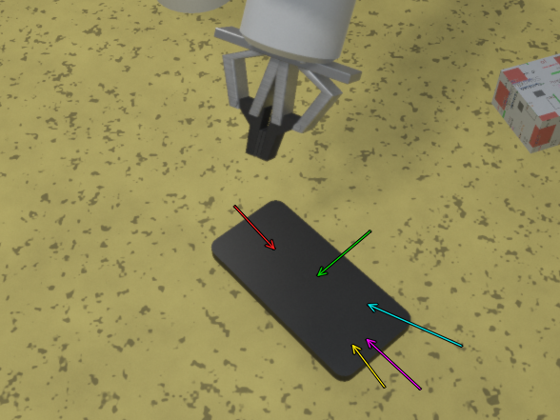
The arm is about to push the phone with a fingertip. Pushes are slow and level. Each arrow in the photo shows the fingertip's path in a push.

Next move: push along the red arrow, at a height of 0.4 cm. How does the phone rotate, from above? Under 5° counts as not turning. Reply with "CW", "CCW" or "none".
none
